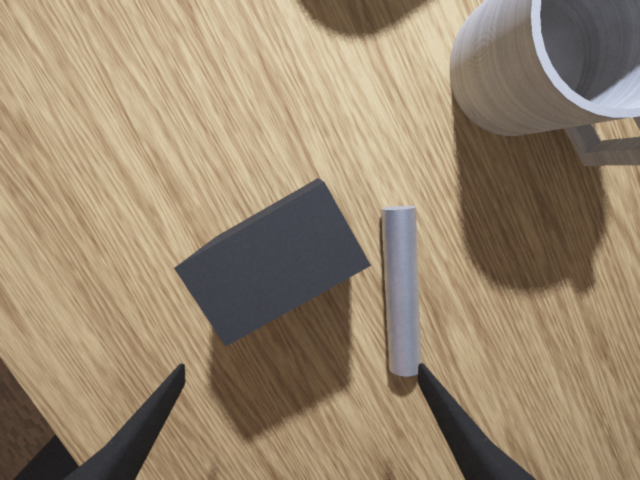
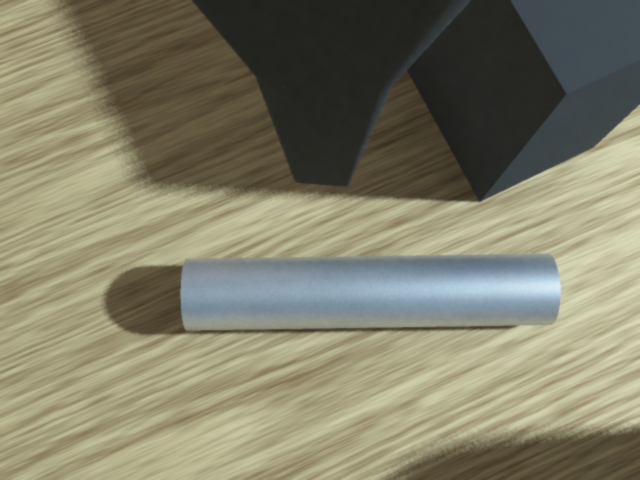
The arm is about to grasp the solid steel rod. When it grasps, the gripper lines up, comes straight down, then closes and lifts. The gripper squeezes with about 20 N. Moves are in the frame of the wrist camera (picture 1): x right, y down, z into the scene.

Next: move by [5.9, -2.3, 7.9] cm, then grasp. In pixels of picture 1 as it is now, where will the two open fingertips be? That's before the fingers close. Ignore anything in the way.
[319, 296] and [478, 297]

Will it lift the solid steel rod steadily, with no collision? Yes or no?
Yes

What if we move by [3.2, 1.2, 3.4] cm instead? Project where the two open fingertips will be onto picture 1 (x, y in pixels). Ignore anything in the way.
[268, 374] and [462, 373]

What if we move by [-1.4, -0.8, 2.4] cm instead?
[173, 341] and [379, 341]
